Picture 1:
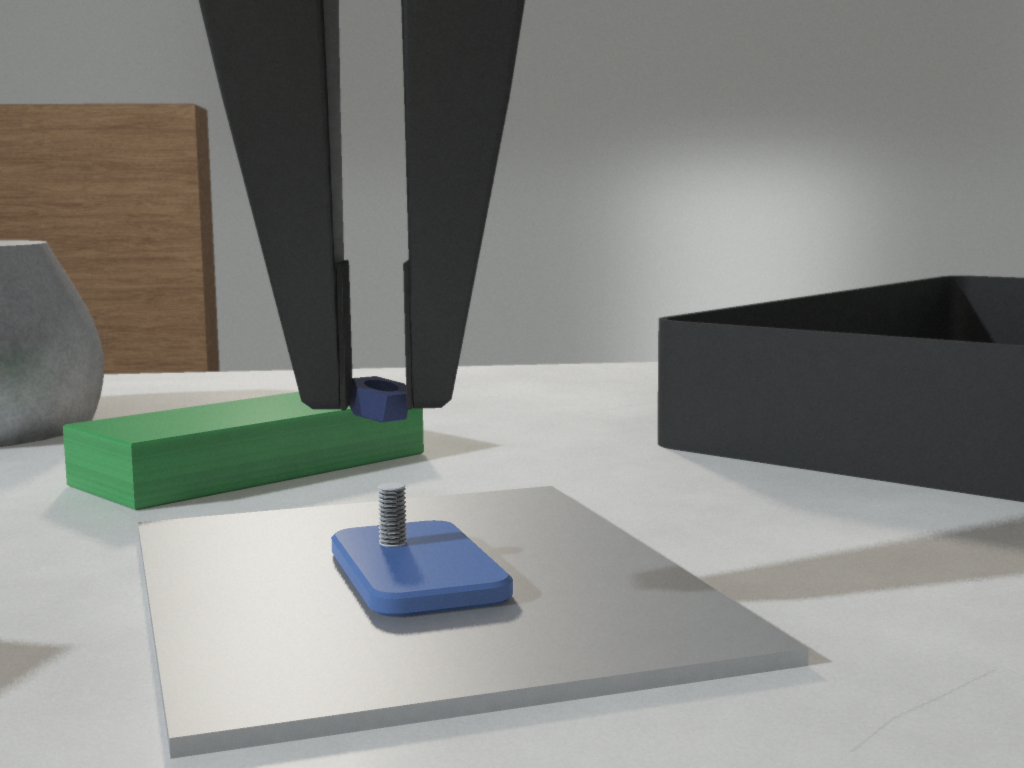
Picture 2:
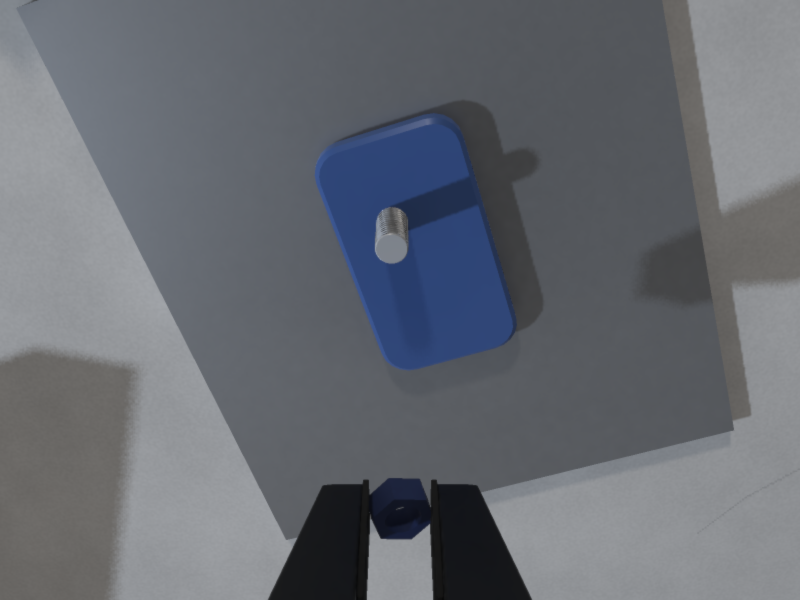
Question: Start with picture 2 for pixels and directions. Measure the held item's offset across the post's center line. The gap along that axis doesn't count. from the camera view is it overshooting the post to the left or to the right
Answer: to the right
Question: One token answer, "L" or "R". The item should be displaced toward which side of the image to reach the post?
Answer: L
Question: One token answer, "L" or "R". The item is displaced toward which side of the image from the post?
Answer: R
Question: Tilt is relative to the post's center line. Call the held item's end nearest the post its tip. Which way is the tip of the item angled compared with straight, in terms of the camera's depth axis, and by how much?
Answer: Toward the camera, 7.0°
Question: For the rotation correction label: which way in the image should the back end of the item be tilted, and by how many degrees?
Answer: Left, 11.7°
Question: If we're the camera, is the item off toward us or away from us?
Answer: away from us
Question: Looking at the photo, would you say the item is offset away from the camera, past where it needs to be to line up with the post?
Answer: Yes
